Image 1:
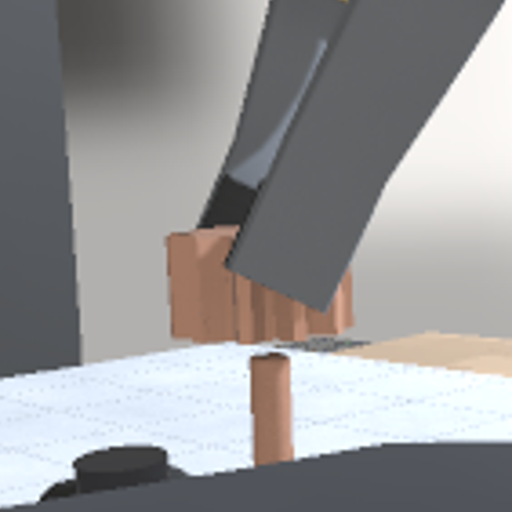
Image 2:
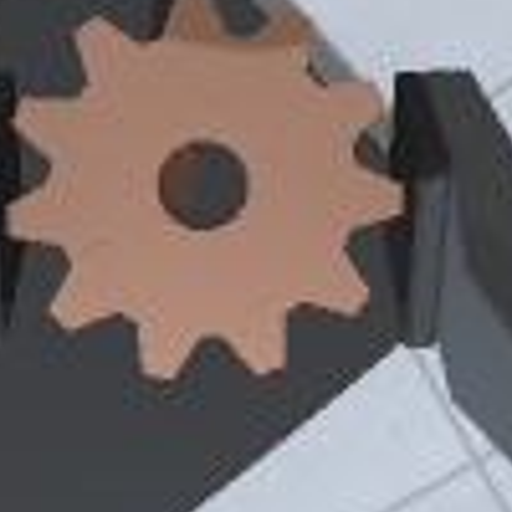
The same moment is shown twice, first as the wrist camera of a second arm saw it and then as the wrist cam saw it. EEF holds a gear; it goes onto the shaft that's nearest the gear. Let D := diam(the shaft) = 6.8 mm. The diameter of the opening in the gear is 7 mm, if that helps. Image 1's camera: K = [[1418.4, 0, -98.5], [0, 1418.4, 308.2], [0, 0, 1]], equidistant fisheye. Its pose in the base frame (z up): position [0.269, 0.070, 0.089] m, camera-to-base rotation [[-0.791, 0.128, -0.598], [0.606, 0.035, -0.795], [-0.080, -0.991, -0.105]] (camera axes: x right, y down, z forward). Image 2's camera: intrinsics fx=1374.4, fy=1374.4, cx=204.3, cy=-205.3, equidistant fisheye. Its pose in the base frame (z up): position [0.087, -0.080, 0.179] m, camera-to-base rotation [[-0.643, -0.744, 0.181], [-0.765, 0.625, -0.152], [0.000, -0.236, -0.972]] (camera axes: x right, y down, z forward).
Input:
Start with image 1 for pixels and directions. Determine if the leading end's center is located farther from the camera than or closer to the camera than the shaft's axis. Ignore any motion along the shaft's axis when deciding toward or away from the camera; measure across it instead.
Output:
Farther

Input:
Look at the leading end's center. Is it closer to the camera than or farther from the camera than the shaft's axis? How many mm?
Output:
Farther, 3.9 mm

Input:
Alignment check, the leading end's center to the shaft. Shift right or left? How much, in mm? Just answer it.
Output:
Right, 1.0 mm

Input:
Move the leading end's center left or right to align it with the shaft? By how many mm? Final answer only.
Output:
Right, 1.0 mm
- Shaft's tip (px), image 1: (269, 355)
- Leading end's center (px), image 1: (262, 330)
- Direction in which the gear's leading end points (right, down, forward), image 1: [0.08, 0.99, 0.11]
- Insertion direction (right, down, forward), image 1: [0.08, 0.99, 0.11]
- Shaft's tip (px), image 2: (159, 177)
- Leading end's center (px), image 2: (203, 177)
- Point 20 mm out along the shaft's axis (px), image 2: (150, 187)
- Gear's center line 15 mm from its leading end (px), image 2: (203, 184)
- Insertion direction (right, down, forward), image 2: [0.00, 0.24, 0.97]
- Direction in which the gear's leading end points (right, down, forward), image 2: [0.00, 0.24, 0.97]
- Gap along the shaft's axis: 3.6 mm
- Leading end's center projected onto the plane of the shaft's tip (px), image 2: (203, 175)
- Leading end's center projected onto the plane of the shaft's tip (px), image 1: (263, 352)

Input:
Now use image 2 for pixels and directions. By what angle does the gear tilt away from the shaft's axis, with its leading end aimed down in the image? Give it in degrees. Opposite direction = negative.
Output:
0

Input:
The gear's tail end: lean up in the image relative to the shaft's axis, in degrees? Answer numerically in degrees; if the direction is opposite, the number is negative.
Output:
0
